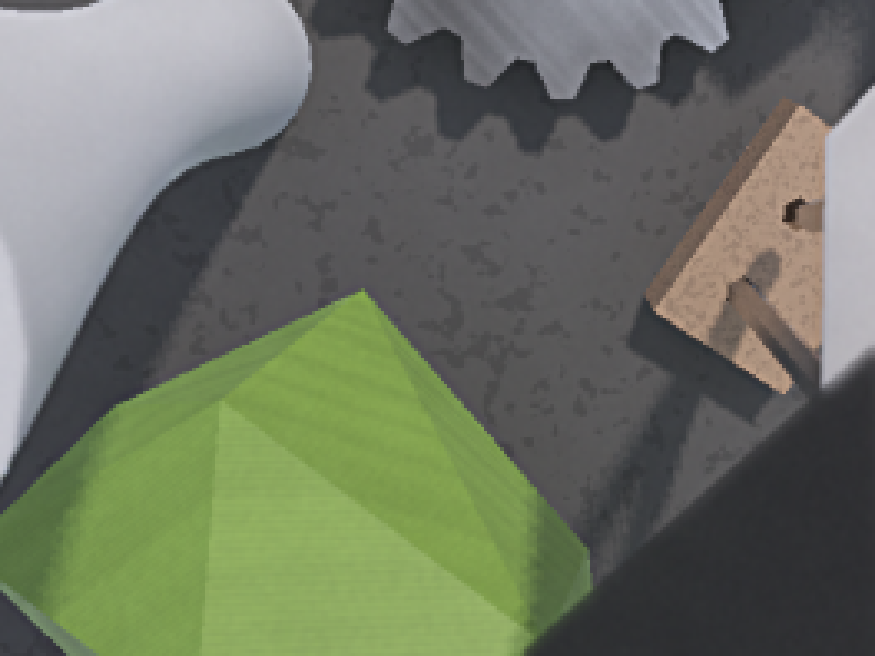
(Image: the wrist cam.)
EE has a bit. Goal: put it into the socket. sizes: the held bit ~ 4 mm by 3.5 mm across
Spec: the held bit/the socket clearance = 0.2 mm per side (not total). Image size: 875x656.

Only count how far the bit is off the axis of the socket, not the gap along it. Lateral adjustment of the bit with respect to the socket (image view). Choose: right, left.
Right

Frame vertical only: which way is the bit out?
Toward the top

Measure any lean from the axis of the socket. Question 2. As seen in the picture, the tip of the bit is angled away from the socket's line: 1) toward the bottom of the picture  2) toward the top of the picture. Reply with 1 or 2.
1

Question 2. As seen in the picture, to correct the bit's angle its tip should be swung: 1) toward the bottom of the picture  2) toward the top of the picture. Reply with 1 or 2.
2

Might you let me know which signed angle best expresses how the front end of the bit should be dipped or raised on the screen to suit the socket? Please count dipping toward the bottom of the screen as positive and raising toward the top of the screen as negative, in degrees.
-14°
